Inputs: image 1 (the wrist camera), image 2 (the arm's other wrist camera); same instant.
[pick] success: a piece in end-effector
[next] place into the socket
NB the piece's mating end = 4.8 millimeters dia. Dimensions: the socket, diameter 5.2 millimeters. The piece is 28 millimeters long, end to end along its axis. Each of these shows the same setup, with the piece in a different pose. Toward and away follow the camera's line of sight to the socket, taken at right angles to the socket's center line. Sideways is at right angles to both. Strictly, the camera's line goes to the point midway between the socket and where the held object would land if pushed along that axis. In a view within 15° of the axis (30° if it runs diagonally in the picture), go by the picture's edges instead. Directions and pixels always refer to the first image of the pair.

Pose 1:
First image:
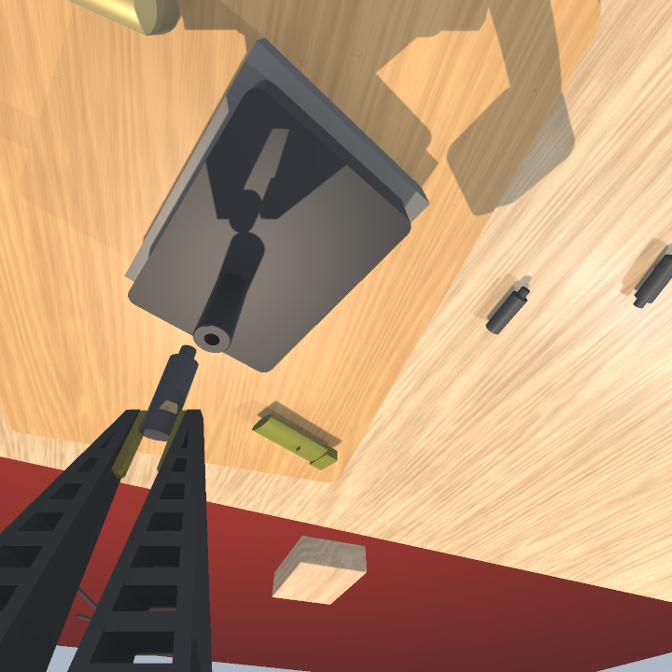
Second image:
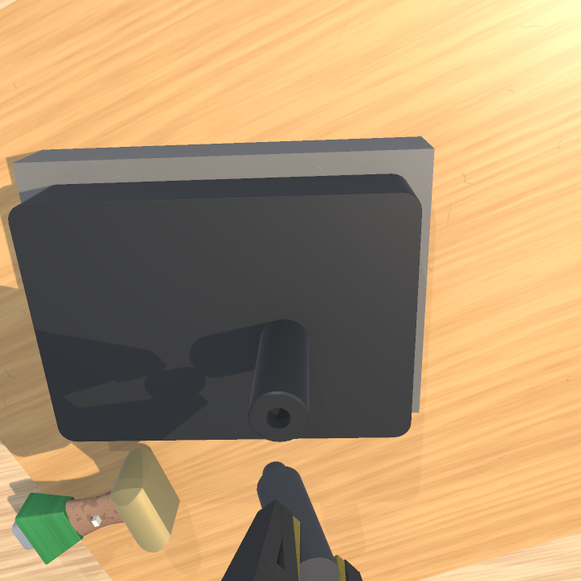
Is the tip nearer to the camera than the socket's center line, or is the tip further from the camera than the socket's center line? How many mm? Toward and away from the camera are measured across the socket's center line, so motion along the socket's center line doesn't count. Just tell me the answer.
nearer, 1.8 mm
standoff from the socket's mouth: 9.6 mm

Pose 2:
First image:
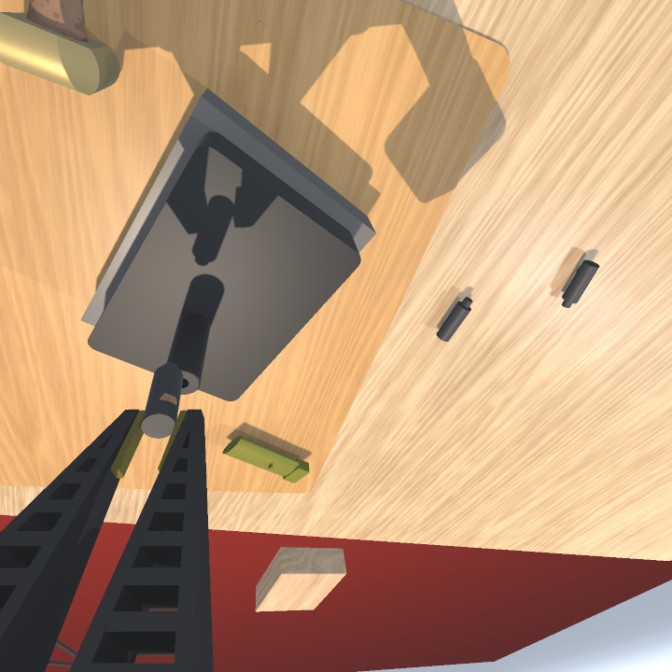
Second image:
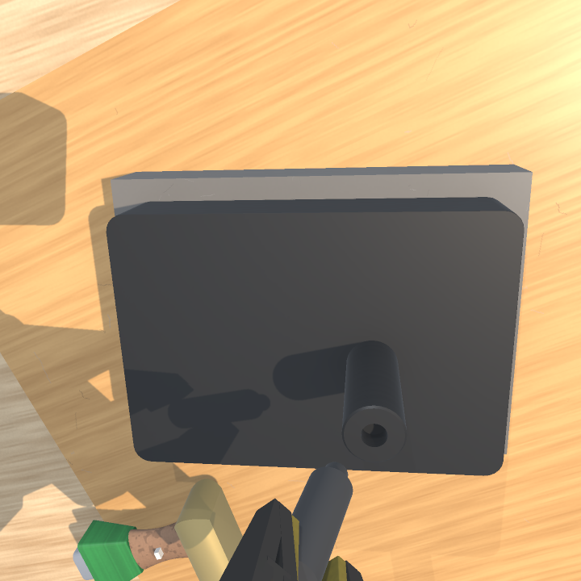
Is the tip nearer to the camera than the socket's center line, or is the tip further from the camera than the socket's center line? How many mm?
nearer, 9.0 mm
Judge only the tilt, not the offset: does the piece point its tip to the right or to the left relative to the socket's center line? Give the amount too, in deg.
left, 2°
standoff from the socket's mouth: 2.8 mm
